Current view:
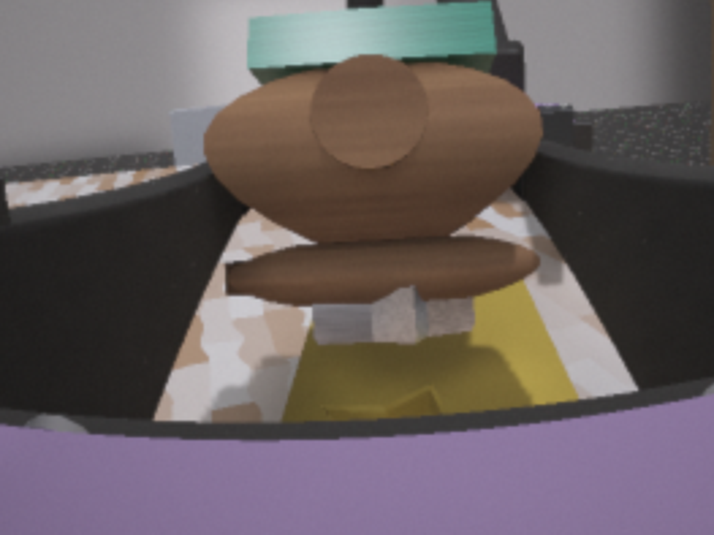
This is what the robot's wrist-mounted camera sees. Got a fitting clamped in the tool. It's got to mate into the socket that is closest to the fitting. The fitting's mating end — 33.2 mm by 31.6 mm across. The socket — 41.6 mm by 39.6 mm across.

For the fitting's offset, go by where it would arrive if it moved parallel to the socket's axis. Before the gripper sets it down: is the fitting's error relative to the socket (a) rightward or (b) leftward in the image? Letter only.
b
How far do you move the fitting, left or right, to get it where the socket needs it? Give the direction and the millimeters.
1.0 mm right
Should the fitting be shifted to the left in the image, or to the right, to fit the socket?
It should be shifted to the right.
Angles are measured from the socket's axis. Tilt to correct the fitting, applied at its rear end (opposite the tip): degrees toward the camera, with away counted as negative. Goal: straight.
20.6°
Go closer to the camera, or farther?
Closer.
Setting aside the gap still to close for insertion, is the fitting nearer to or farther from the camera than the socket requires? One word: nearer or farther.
farther
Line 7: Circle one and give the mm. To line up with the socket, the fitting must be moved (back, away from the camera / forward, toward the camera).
Forward, toward the camera, 2.5 mm
